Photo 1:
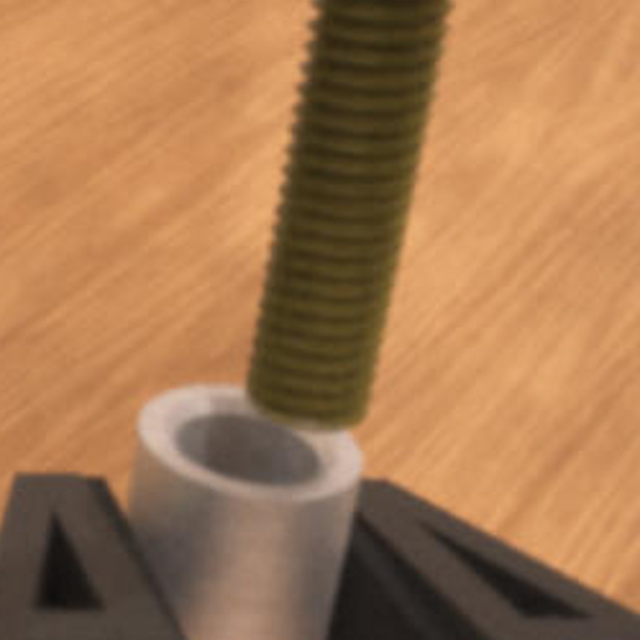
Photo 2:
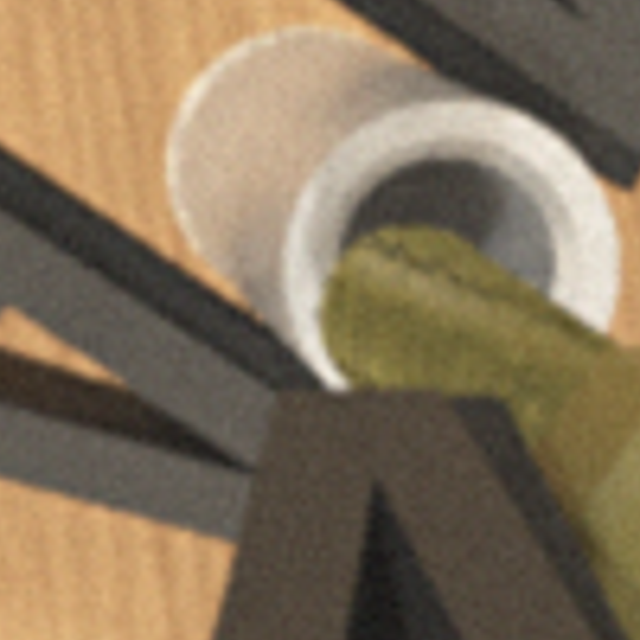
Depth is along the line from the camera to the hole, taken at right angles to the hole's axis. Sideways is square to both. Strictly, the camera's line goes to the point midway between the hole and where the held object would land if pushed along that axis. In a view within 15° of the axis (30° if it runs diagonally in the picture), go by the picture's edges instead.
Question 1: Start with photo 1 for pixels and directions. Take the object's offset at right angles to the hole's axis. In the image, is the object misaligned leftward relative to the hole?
No
